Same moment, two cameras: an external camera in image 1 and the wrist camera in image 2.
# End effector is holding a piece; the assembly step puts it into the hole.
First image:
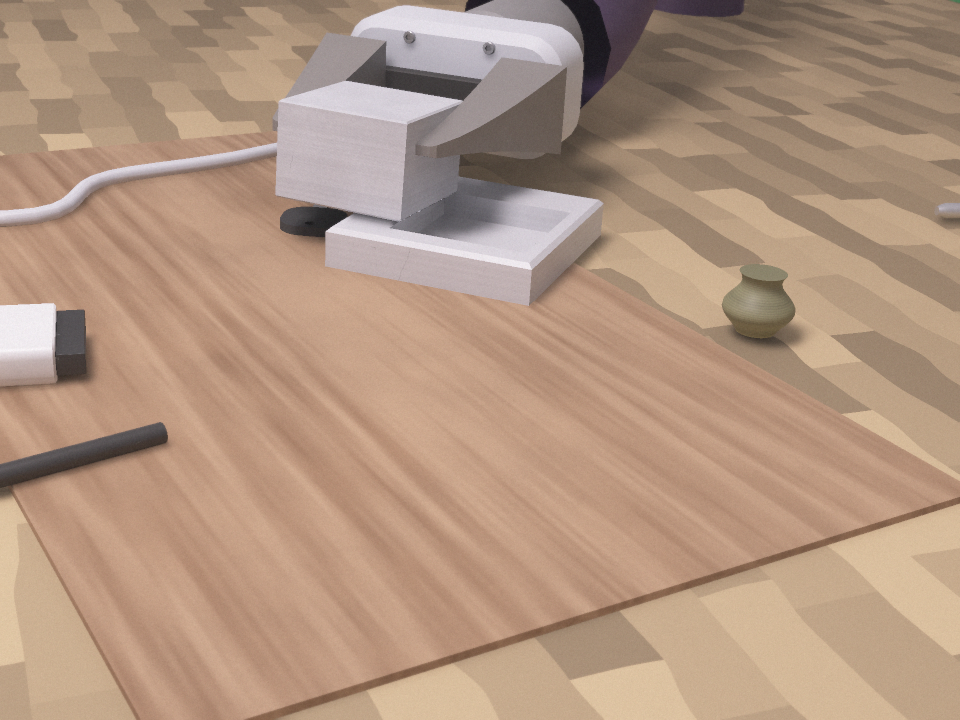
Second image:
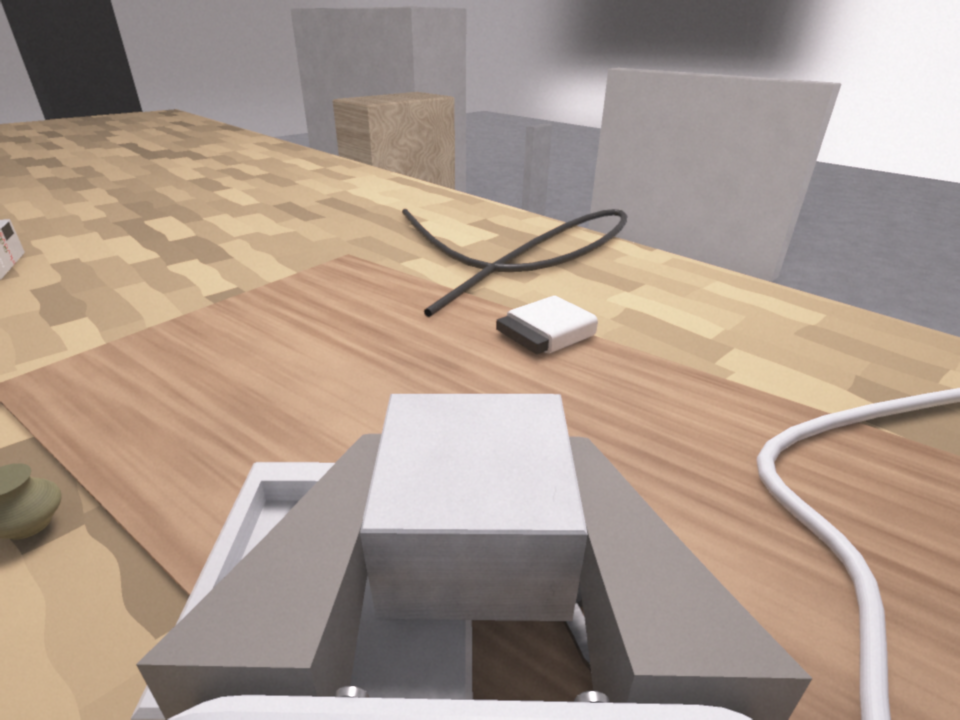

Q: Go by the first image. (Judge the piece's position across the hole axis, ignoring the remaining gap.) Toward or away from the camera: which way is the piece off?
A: Away from the camera

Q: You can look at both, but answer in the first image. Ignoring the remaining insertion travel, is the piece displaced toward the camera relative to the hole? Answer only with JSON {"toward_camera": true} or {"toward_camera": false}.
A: {"toward_camera": false}

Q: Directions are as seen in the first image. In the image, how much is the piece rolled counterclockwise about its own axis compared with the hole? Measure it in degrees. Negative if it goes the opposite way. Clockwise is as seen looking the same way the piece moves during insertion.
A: -1

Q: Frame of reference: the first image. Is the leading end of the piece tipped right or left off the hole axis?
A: Left

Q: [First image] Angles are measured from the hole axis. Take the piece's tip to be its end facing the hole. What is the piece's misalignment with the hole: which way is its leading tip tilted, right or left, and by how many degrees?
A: Left, 2 degrees

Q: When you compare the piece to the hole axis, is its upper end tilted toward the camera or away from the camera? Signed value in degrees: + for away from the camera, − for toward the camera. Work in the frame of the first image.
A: +2

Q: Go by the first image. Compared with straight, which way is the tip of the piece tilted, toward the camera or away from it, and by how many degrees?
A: Toward the camera, 2°
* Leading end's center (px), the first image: (368, 194)
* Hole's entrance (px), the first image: (482, 220)
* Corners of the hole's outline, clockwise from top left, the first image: (389, 228), (444, 191), (571, 212), (525, 252)
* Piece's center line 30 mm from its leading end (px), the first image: (373, 112)
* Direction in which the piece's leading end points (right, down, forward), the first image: [-0.09, 0.92, 0.37]
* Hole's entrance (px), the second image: (319, 541)
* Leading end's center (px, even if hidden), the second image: (475, 540)
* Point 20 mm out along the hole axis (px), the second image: (309, 491)
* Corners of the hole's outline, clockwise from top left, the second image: (260, 480), (412, 480), (395, 620), (198, 620)
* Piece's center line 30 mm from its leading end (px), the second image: (474, 465)
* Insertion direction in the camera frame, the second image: [-0.01, 0.84, 0.54]
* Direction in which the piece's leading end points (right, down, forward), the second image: [0.01, 0.82, 0.57]
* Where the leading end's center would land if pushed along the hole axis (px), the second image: (474, 544)
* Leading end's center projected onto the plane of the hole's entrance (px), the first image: (368, 199)

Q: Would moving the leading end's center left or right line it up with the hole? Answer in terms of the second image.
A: Left

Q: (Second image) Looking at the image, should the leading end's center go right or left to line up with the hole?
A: Left

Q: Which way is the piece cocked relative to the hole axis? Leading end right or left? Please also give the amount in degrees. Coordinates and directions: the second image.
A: Right, 1 degree
